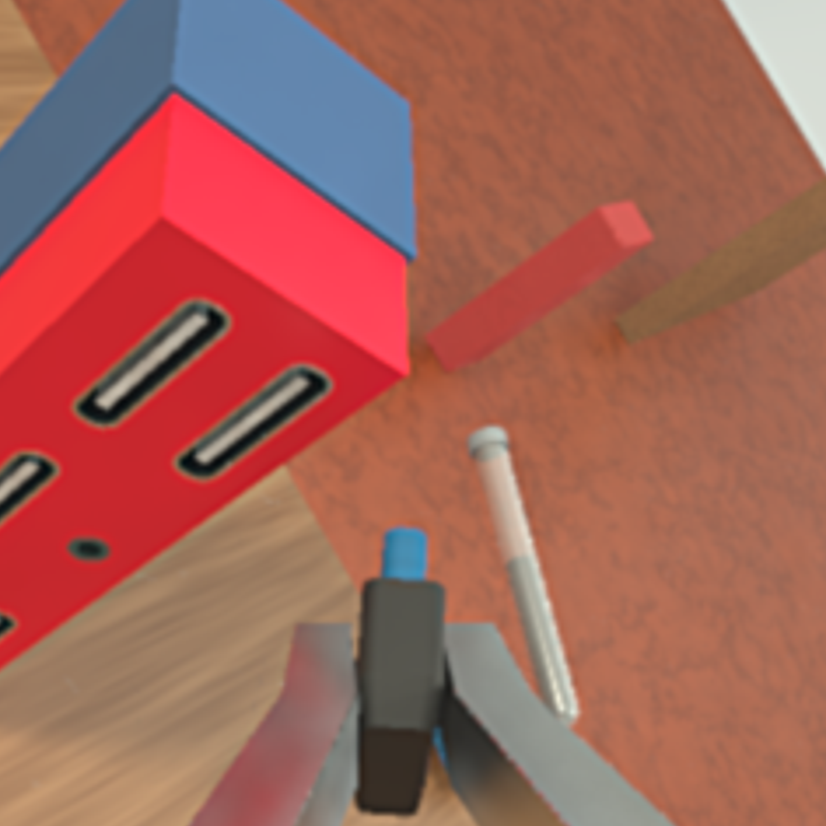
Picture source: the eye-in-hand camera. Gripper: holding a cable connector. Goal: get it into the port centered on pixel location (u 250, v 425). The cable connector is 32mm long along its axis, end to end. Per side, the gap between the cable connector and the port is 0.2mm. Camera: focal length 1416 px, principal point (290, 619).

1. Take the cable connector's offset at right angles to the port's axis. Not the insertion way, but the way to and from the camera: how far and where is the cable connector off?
14.0 mm too far from the camera

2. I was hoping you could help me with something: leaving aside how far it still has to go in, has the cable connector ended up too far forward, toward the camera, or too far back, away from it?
back

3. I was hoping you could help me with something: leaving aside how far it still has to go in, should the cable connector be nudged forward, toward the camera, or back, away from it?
forward

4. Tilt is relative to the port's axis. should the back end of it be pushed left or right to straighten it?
right

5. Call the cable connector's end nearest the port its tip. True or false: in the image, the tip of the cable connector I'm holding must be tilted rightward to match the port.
False

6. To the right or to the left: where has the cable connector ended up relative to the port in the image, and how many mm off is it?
To the right, 23.1 mm

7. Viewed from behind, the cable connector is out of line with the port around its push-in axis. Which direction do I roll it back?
Clockwise

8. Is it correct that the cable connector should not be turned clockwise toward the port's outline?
No

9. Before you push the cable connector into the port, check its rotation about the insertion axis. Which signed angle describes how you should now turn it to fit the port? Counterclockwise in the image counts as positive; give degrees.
-41°
